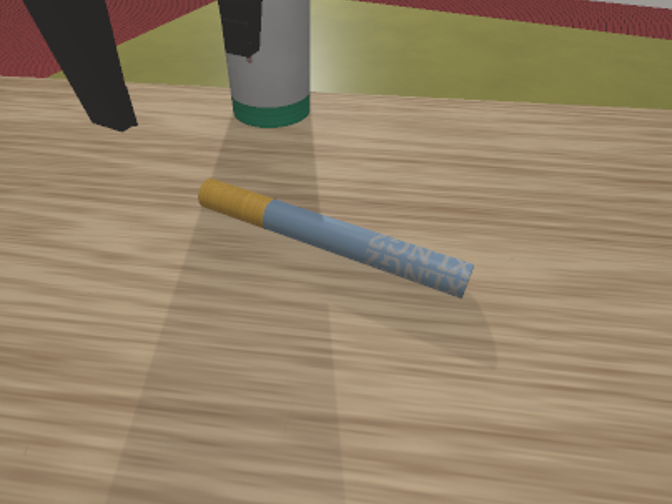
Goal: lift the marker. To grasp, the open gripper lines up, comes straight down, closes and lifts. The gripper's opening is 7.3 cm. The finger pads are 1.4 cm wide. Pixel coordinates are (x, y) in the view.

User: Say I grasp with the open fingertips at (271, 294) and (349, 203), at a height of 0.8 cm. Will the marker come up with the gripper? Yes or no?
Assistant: Yes
